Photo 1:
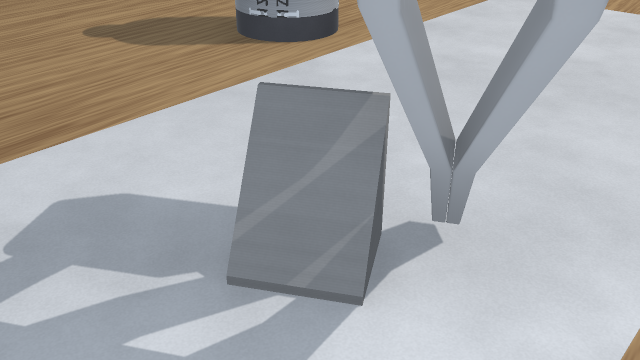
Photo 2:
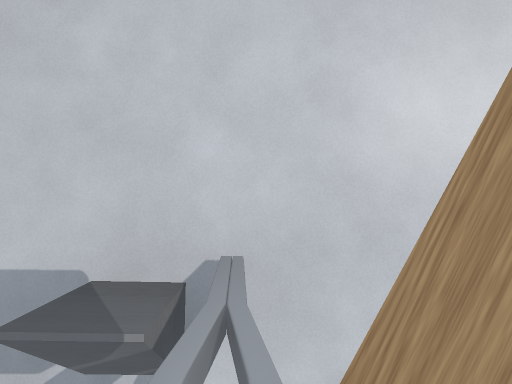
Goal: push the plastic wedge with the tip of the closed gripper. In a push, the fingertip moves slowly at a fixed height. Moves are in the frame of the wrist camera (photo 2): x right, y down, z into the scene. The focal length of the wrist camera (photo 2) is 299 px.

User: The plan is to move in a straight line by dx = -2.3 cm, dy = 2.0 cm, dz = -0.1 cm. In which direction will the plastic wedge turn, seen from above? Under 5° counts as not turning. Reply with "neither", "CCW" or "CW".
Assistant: CW
